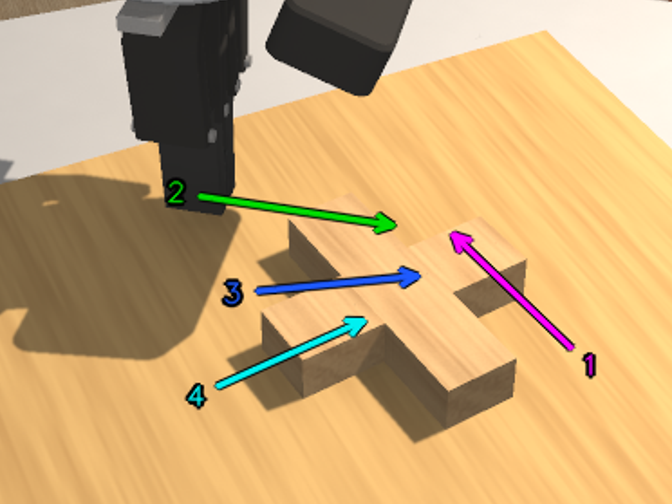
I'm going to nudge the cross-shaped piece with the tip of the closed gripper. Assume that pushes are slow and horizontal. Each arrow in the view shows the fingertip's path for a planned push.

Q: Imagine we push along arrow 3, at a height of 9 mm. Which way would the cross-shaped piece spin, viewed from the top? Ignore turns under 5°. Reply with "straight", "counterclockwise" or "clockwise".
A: clockwise

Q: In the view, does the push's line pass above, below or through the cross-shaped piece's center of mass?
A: Above it

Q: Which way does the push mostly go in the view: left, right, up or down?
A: right

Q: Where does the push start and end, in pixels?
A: From [258, 291] to [416, 276]
